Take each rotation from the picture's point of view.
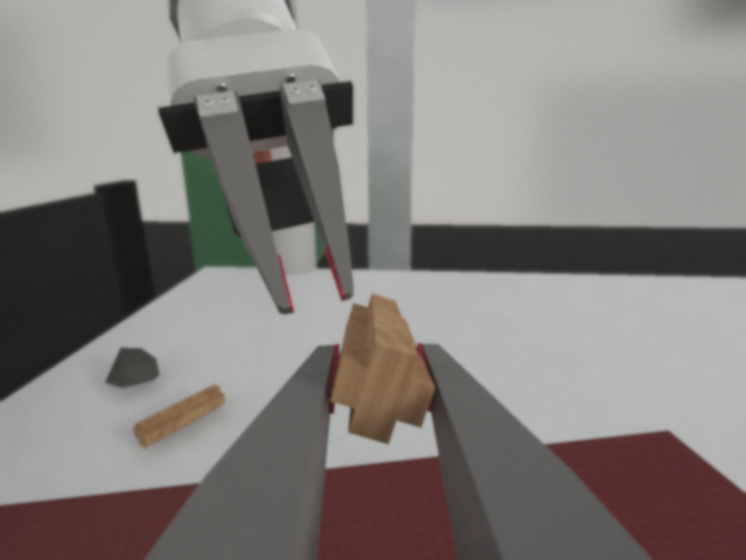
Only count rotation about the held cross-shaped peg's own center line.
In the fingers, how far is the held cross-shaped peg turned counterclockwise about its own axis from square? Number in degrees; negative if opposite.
-18
